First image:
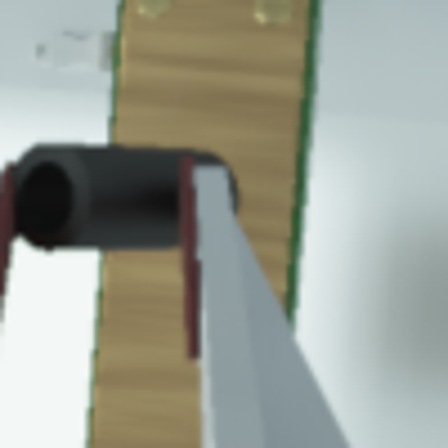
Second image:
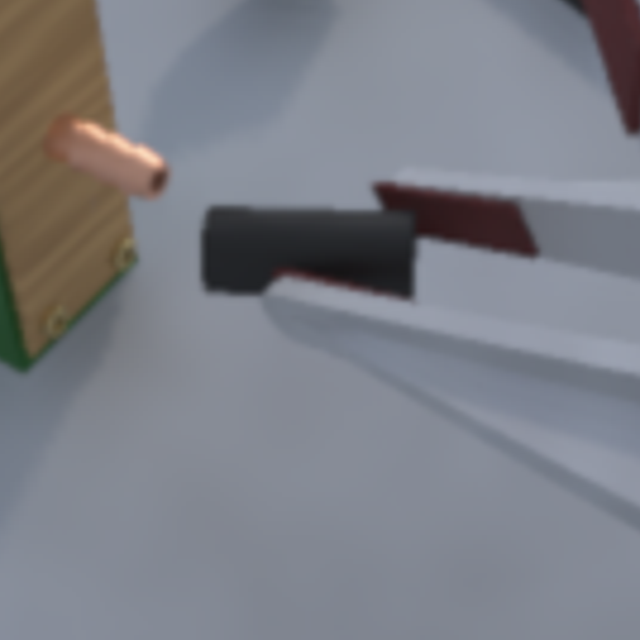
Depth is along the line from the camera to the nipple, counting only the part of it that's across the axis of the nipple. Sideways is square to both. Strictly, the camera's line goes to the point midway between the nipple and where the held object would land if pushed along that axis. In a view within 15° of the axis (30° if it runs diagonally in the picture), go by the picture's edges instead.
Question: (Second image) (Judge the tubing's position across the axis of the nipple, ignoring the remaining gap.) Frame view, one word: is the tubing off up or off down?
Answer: down
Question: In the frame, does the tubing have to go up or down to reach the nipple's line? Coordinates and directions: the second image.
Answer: It has to go up in the frame.
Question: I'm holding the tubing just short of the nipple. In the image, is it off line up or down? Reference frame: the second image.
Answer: down
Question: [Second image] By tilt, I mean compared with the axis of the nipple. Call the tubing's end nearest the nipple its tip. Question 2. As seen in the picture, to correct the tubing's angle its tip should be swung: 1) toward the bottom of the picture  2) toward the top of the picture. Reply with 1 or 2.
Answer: 2
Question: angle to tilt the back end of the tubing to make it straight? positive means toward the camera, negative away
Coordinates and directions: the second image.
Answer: +17°
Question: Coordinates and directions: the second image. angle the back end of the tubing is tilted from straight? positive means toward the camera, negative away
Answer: -17°
